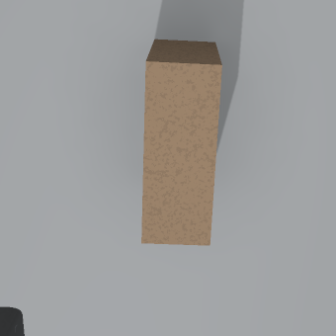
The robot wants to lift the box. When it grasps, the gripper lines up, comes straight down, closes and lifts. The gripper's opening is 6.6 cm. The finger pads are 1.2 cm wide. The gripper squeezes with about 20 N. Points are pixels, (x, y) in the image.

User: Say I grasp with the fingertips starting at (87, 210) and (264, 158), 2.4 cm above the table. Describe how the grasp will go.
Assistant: It's held firmly, and lifts cleanly.
